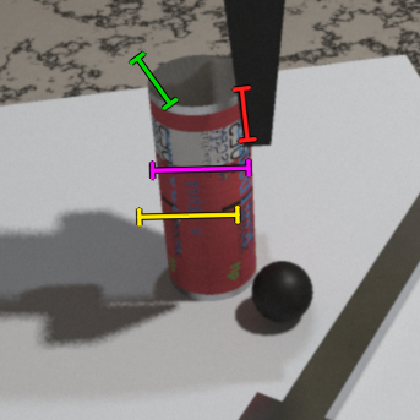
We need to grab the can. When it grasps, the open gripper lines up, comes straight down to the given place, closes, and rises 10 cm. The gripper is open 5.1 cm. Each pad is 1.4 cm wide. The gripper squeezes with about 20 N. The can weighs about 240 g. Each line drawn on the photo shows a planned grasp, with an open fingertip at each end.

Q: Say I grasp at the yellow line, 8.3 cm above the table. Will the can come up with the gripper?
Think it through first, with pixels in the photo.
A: Open fingertips: [139, 216] and [237, 214]
Way in: clear.
Between the pads: nothing. They close 1.7 cm to the side of it.
Answer: No.
